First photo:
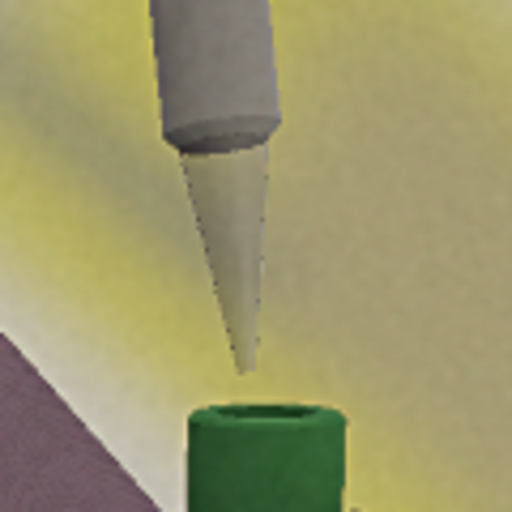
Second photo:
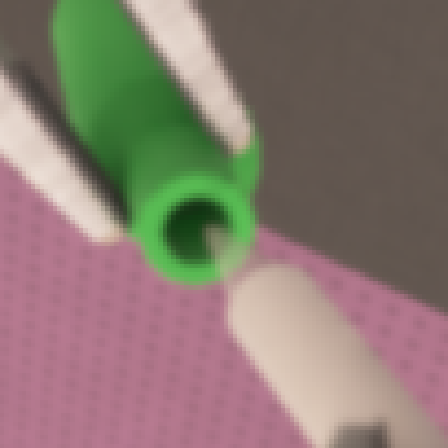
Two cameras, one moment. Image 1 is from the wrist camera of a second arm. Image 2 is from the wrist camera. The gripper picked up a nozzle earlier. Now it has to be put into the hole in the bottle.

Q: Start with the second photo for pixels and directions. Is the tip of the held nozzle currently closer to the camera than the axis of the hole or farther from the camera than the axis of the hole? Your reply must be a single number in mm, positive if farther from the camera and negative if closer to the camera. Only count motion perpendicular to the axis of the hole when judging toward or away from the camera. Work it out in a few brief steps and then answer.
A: The second photo: tip at [213, 231], hole at [197, 231]
The first photo: tip at [246, 371], hole at [266, 412]
Let g be the gap along the axis, d the offset away from the second photo's camera, and s the offset to the right in the second photo
s ≈ 1.5 mm
In the second photo it looks 0.6 mm out along the axis: 0.34 g + 0.94 d - 0.01 s = 0.6
In the first photo it looks 3.0 mm out along the axis: 0.99 g + 0.13 d + 0.02 s = 3.0
Solving: g = 3.1 mm, d = -0.5 mm
Final answer: -0.5

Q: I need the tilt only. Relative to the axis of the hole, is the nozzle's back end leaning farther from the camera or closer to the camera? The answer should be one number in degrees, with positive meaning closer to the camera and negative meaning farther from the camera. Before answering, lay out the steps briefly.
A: Tip at [213, 231]
30 mm back along its center line: [322, 369]
If it were straight, that would be at [259, 347]
The difference has a component of 46.4 px farther from the camera
At about 10.65 px/mm, that's 46.4 / 10.65 = 4.4 mm
Its back end leans asin(4.4 / 30) = 8° that way, so its tip points closer to the camera
Final answer: -8

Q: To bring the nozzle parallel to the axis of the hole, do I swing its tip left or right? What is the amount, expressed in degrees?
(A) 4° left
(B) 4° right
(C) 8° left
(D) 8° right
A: D
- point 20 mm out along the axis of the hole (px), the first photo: [272, 133]
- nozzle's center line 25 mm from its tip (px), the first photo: [211, 28]
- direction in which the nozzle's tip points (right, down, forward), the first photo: [0.11, 0.99, 0.08]
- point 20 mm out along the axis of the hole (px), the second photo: [224, 302]
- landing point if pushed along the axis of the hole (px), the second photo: [209, 221]
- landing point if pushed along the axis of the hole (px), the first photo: [245, 412]

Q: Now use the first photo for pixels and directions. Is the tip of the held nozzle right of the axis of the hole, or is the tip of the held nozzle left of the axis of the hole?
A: left
